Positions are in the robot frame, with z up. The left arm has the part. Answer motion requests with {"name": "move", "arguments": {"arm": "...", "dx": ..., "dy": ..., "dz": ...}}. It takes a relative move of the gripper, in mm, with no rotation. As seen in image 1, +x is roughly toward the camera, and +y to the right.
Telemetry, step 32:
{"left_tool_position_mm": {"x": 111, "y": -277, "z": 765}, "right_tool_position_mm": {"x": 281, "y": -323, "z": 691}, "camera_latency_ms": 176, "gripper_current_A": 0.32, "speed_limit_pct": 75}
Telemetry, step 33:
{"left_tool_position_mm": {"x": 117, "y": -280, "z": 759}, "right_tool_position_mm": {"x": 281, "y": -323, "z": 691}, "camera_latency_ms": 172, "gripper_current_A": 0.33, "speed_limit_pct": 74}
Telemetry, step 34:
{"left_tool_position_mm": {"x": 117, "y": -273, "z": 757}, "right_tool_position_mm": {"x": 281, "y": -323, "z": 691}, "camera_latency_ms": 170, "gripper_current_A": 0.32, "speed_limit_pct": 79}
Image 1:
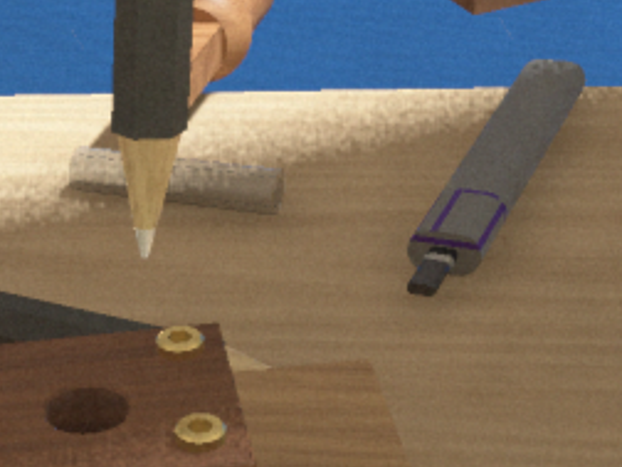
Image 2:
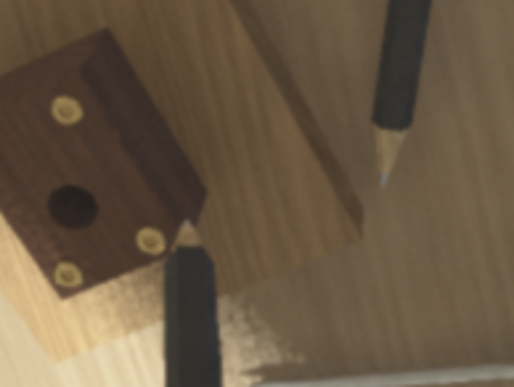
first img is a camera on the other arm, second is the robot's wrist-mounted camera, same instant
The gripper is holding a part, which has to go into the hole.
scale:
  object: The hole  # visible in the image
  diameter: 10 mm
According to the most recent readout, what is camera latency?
170 ms
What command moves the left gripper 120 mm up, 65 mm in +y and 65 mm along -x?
{"name": "move", "arguments": {"arm": "left", "dx": -65, "dy": 65, "dz": 120}}
